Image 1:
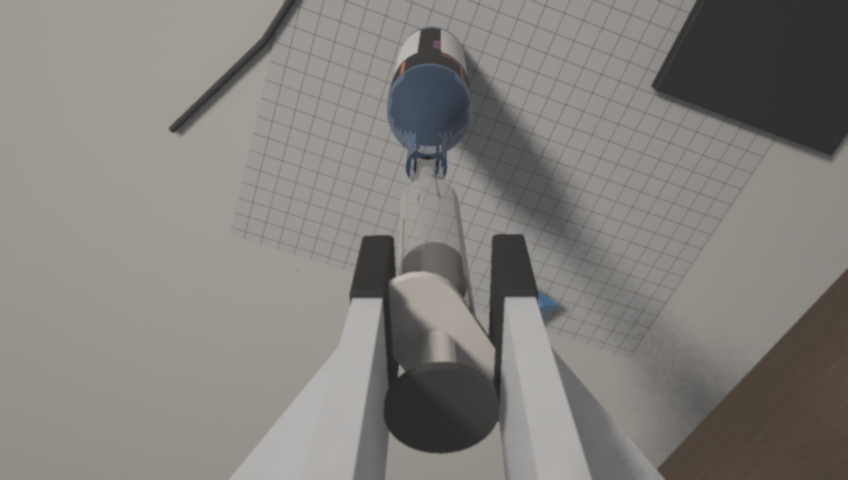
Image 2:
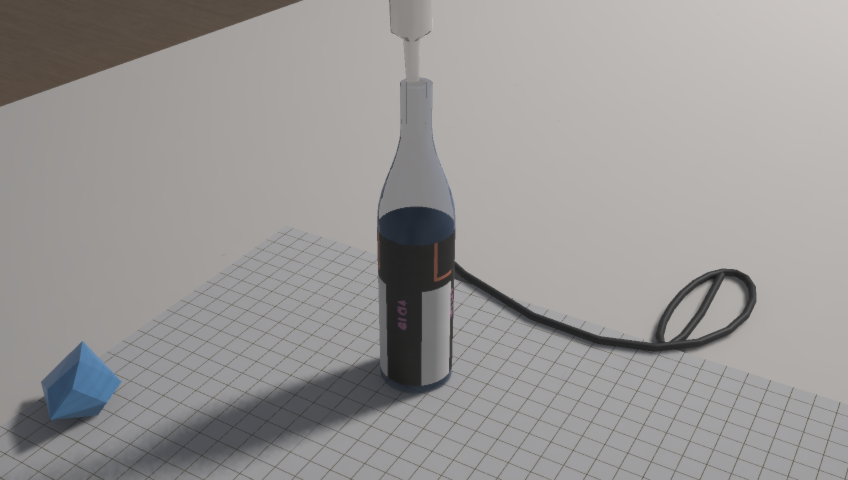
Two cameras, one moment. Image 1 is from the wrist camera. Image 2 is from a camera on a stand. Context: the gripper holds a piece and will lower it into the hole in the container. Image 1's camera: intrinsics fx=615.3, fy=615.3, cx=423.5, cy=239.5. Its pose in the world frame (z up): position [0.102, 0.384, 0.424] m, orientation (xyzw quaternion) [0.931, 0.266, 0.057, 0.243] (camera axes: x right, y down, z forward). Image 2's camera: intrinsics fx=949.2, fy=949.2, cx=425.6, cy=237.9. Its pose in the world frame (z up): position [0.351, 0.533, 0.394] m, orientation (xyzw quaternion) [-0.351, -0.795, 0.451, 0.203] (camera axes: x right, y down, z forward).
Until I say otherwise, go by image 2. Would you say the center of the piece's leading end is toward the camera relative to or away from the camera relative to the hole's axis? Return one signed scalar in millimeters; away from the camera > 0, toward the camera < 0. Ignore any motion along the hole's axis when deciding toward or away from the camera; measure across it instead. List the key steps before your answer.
Image 2: tip at (412, 80), hole at (416, 83)
Image 1: tip at (427, 174), hole at (426, 168)
Let g be the gap along the axis, d the offset away from image 2's camera, and s the offset to the right in image 2
s ≈ -1.2 mm
In image 2 it looks 1.0 mm out along the axis: 0.93 g + 0.37 d = 1.0
In image 1 it looks 0.4 mm across the axis (right is positive): -0.97 d - 0.24 s = 0.4
Solving: g = 1.1 mm, d = -0.1 mm
Answer: -0.1
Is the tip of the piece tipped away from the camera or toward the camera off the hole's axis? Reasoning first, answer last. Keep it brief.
If it were straight, the piece would be seen about 69° from end-on
It's seen about 67° from end-on
Its tail end leans 69 - 67 = 2° toward the camera, so its tip points away from the camera
Answer: Away
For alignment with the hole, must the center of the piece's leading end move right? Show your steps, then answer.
Tip at (412, 80), hole at (416, 83)
Gap along the axis ≈ 1.1 mm
Pushed straight in, it lands at (412, 83)
Its miss has a component of 3.7 px left
Scale that way ≈ 3.0 px/mm
Offset = 3.7 / 3.0 = 1.2 mm
Answer: Yes
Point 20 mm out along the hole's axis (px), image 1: (424, 201)
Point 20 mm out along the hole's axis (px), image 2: (416, 24)
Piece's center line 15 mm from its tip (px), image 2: (411, 36)
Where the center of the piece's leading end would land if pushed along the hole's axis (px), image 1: (427, 172)
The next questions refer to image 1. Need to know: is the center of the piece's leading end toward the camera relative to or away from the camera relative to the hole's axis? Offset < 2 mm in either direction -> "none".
none
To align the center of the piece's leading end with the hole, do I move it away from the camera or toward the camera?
Toward
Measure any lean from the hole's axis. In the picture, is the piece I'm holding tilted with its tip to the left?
Yes
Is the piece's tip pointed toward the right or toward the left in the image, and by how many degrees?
Toward the left, 2°
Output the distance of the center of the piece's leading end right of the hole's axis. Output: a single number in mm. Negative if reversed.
0.4
